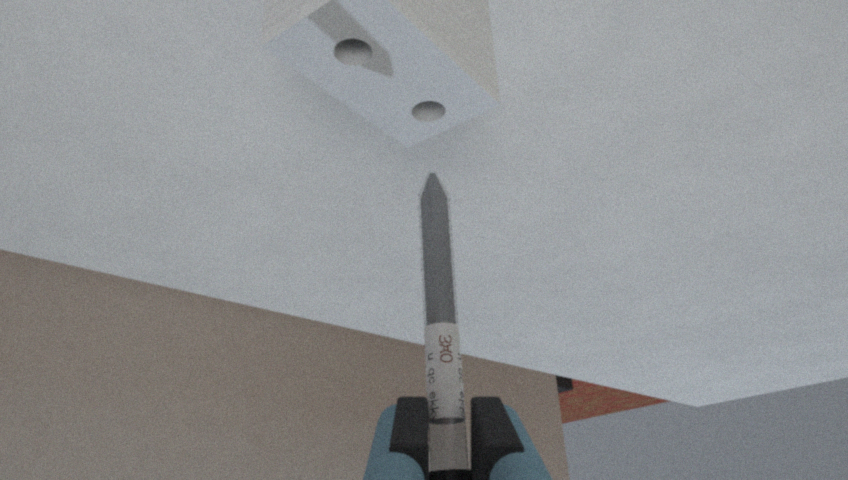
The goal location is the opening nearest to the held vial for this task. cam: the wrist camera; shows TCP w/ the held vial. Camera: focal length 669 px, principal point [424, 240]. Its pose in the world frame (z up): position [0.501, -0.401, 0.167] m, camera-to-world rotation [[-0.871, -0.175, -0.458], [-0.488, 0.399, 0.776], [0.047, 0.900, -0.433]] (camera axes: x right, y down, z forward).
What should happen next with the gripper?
It's lined up and straight, so slide it straight in.
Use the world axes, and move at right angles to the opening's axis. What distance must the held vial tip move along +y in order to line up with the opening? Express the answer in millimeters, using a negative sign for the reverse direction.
+0.1
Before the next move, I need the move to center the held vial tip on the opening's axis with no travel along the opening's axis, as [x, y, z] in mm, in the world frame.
[-0.1, 0.1, 0.0]
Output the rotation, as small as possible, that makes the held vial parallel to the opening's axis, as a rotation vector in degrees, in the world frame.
[0, 0, 0]
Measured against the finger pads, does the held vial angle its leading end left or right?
left
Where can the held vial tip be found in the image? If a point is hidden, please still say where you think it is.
[432, 172]
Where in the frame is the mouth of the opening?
[428, 111]
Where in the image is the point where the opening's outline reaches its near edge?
[427, 101]
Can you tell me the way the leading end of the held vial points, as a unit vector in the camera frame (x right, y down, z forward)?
[-0.04, -0.90, 0.43]
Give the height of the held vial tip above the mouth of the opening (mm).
21.6
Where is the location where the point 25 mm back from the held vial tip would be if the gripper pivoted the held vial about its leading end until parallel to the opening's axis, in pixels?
[437, 250]
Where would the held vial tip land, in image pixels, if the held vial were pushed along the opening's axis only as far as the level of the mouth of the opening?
[428, 111]
